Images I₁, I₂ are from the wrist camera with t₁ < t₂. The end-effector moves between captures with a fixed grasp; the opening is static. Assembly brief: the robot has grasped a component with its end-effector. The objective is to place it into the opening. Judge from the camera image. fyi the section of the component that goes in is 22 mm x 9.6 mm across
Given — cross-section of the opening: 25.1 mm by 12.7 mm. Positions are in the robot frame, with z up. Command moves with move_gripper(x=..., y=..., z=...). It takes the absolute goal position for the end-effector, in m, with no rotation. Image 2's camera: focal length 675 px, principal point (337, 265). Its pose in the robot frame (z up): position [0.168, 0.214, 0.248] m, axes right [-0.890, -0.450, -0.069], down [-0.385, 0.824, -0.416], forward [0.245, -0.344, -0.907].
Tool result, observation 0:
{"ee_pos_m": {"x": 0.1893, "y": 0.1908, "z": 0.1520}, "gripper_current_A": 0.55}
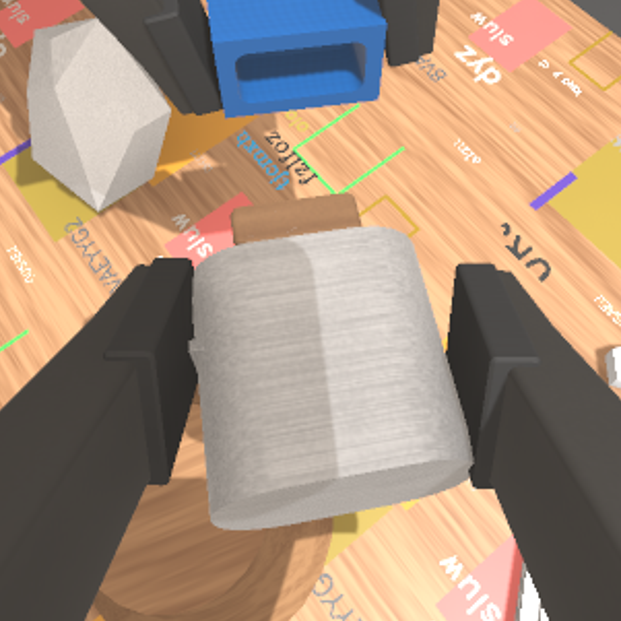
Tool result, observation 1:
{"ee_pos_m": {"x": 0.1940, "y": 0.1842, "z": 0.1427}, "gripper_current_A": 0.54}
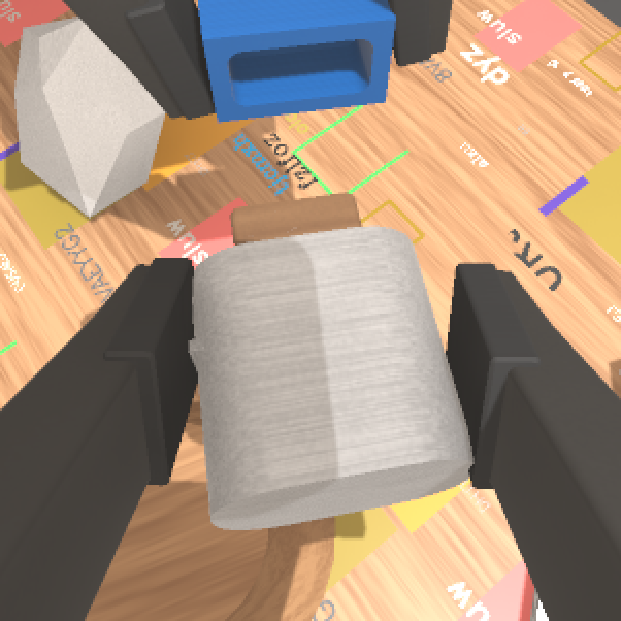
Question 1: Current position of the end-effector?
{"x": 0.1940, "y": 0.1842, "z": 0.1427}
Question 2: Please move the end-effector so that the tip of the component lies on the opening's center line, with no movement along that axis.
move_gripper(x=0.1895, y=0.1794, z=0.1567)
